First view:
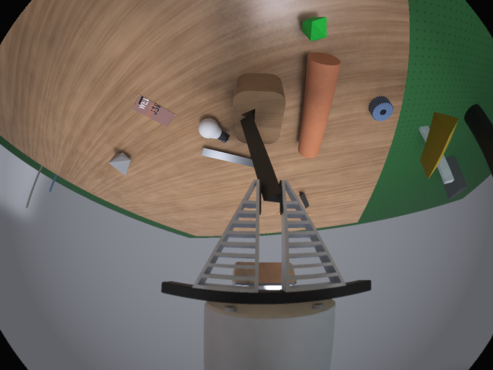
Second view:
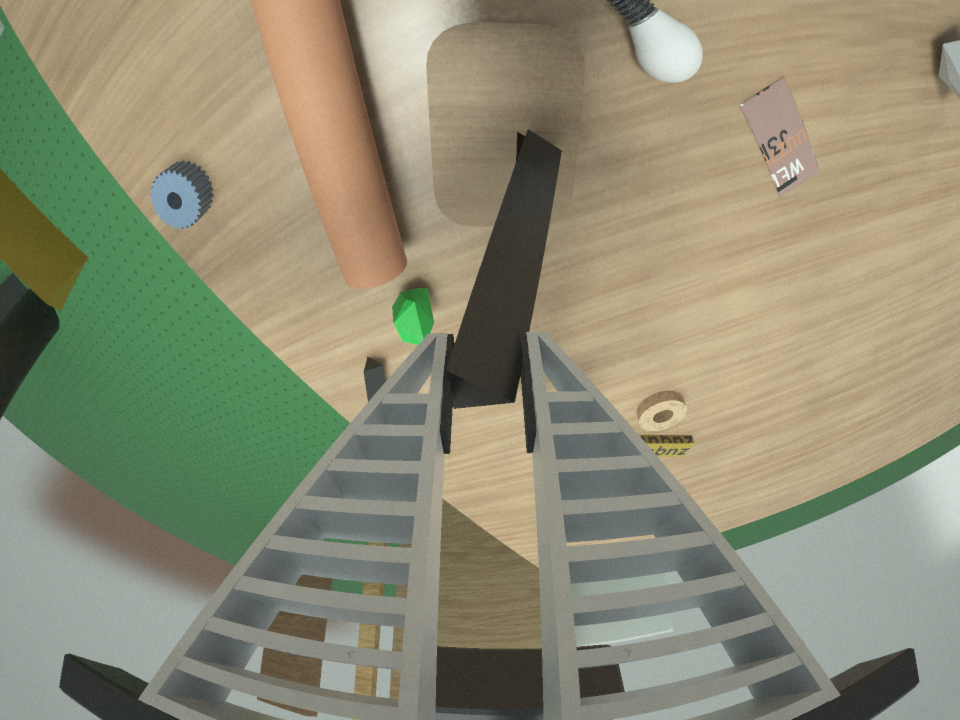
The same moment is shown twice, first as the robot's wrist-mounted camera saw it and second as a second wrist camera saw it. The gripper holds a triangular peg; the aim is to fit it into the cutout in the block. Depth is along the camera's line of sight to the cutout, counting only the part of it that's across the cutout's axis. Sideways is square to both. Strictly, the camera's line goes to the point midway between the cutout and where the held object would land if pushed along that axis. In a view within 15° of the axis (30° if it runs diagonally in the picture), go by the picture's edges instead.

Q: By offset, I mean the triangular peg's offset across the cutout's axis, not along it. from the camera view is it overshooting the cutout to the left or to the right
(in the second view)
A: to the right
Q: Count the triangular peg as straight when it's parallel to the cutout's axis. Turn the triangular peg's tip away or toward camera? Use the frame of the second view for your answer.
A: away
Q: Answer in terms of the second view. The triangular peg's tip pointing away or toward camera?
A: toward
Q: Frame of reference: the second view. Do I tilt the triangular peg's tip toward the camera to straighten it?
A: No.
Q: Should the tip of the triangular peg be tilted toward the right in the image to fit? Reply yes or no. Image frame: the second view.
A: no
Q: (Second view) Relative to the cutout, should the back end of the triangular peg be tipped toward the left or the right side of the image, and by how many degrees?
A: Toward the right side, 16 degrees
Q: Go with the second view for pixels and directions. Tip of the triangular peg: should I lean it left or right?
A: Left.
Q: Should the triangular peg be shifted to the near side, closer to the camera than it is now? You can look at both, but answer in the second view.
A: No
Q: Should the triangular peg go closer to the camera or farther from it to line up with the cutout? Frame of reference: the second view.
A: Farther
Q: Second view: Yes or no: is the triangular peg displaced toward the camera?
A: Yes
